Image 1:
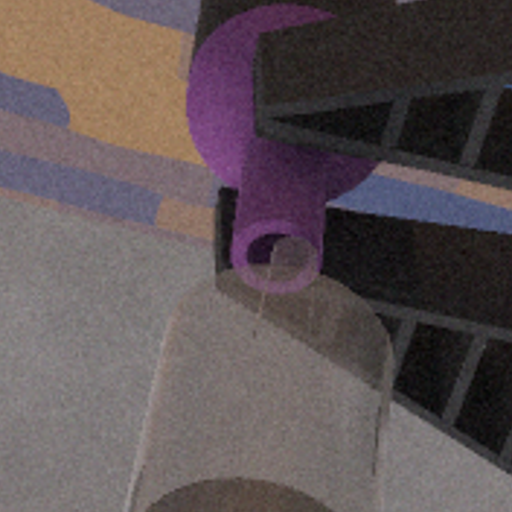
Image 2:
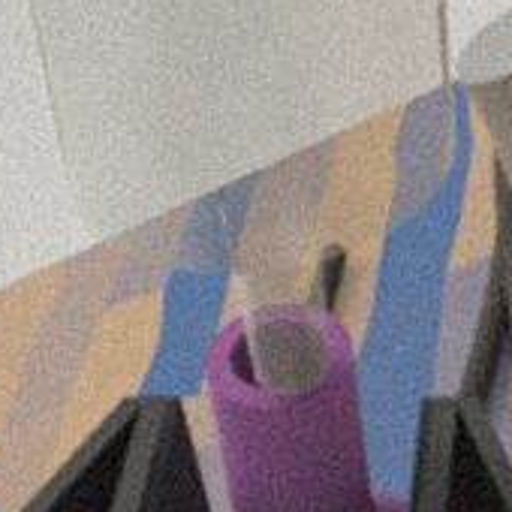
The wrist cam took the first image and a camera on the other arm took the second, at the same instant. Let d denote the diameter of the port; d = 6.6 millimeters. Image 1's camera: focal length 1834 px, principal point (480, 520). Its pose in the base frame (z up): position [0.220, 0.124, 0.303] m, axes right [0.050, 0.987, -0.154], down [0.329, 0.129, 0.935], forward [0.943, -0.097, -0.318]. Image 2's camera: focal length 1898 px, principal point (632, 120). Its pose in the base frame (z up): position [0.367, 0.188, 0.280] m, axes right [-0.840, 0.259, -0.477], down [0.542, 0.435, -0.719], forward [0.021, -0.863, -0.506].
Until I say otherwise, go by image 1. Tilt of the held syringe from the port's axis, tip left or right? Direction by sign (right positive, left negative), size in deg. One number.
2

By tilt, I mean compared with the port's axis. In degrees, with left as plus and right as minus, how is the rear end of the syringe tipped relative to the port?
+2°

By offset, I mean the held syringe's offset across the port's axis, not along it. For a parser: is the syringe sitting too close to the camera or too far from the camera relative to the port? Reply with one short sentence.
It is too close to the camera.
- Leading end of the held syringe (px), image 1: (294, 254)
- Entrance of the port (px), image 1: (276, 257)
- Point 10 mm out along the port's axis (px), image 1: (271, 314)
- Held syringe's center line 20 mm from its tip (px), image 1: (276, 371)
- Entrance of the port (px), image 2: (279, 353)
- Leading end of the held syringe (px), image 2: (292, 370)
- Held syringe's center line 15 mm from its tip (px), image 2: (267, 189)
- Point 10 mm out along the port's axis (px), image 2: (261, 241)
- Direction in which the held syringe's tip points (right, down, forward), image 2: [0.00, 0.82, 0.58]
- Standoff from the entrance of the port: 0.2 mm
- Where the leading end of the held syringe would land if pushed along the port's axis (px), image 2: (292, 372)
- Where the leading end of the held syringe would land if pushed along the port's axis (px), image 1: (294, 252)
